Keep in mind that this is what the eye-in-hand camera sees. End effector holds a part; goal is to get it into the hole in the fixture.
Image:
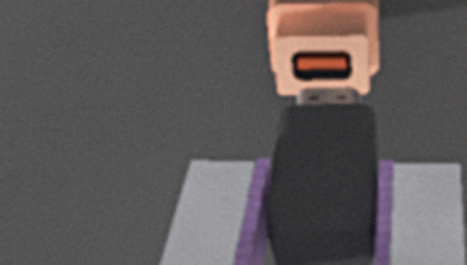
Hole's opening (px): (321, 65)
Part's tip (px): (329, 102)
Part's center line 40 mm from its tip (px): (322, 241)
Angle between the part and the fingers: 4°
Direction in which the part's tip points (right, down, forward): [-0.05, -0.43, 0.90]
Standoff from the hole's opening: 10.9 mm
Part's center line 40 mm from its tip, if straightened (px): (320, 247)
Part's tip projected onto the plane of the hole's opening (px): (331, 70)

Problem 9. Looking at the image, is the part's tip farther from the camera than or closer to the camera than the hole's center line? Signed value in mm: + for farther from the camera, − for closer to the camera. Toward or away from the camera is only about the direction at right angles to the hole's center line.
1.0

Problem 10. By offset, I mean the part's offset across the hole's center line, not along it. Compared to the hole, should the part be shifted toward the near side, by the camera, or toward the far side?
Toward the near side, 1.0 mm.

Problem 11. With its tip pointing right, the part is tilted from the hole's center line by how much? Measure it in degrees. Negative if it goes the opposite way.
0

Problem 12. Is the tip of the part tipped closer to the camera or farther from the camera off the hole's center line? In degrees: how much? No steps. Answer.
Farther, 2°

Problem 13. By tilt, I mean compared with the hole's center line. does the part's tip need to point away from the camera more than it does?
no
